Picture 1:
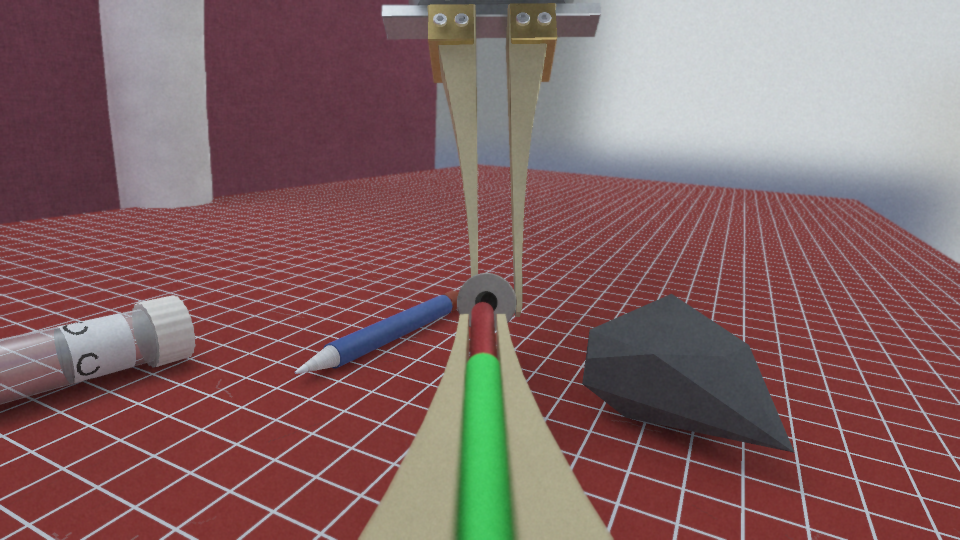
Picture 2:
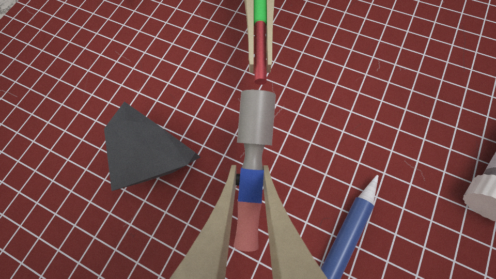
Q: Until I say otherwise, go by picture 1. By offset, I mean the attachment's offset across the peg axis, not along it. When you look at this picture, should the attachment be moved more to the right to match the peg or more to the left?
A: left
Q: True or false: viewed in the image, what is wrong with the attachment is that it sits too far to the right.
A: True
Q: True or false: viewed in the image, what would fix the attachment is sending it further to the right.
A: False
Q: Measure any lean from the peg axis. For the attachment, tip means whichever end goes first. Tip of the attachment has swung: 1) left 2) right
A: 1
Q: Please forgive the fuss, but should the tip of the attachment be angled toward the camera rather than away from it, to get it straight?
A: No
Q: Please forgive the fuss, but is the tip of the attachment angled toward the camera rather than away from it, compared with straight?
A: Yes
